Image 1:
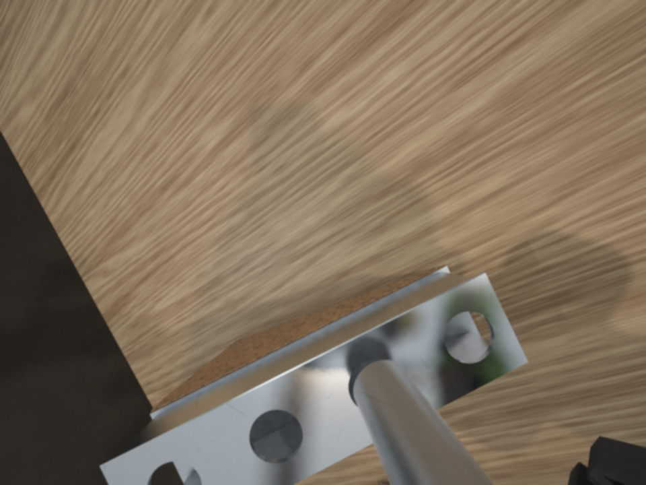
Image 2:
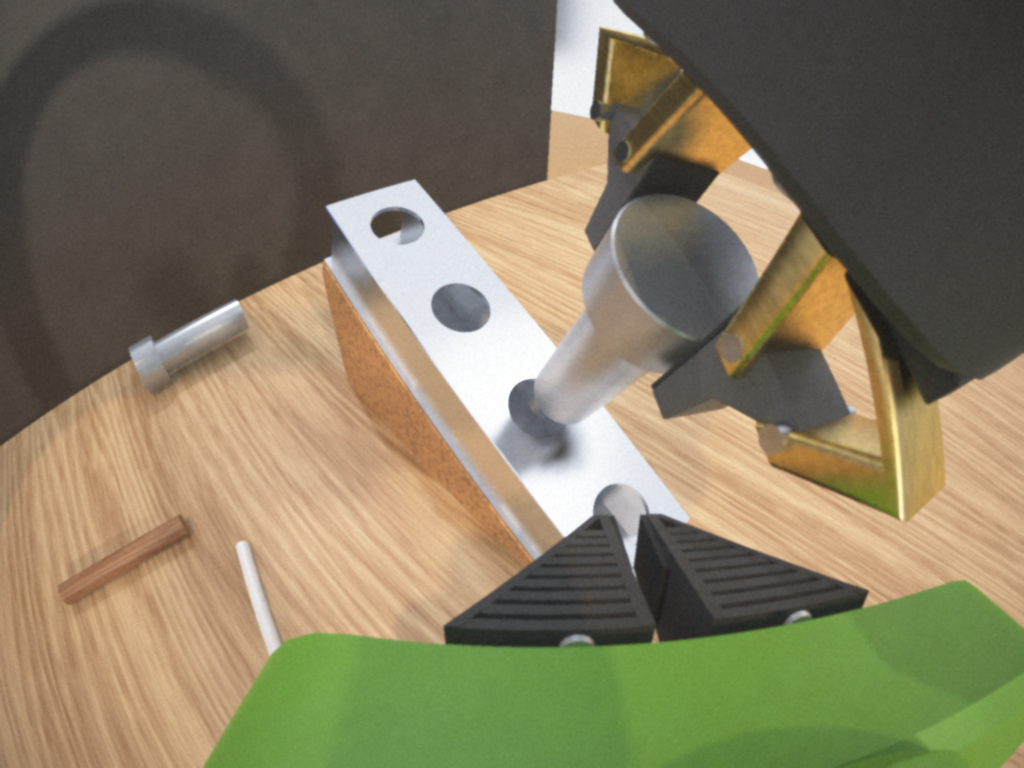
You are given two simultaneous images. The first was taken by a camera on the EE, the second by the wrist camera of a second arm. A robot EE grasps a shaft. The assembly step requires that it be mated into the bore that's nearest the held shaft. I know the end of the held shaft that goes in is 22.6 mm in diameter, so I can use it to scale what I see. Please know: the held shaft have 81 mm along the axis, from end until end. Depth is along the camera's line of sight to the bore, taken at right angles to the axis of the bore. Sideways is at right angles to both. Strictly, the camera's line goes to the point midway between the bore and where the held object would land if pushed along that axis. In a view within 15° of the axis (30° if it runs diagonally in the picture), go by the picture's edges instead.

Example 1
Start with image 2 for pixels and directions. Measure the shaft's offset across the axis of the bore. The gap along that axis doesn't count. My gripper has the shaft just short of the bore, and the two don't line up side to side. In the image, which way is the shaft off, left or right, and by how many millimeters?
Right, 4 mm
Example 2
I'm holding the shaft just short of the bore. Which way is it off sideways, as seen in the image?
Right.
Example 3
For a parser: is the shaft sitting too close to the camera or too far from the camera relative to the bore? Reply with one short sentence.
It is too far from the camera.
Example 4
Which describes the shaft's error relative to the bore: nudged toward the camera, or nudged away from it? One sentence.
It's nudged away from the camera.
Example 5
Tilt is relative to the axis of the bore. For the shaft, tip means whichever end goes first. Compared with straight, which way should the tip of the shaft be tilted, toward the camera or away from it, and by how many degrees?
Toward the camera, 12°
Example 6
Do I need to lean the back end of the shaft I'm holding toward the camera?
No.
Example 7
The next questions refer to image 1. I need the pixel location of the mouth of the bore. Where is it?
[374, 386]
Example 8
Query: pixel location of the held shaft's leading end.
[380, 386]
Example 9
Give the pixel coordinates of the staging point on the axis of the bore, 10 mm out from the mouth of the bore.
[380, 399]
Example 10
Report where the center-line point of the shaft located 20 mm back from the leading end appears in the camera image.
[405, 429]
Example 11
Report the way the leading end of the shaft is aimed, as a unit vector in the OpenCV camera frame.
[-0.18, -0.13, 0.97]
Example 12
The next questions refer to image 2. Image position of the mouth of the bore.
[538, 407]
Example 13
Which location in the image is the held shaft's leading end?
[566, 391]
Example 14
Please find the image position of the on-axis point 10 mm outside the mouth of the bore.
[549, 394]
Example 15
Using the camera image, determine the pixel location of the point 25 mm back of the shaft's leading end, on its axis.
[592, 365]
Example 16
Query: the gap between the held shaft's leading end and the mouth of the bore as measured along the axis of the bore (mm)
11
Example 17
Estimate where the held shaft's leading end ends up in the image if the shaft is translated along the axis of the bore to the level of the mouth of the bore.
[553, 405]
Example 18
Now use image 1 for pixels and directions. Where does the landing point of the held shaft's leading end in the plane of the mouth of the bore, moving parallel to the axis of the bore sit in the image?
[374, 372]
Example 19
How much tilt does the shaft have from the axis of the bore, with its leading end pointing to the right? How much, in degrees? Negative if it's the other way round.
-4
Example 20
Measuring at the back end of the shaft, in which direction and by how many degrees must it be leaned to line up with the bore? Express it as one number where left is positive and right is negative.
+4°
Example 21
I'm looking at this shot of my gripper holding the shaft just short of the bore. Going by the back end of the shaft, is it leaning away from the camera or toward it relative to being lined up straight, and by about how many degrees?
Away from the camera, 11°
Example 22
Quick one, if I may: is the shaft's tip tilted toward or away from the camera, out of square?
Toward
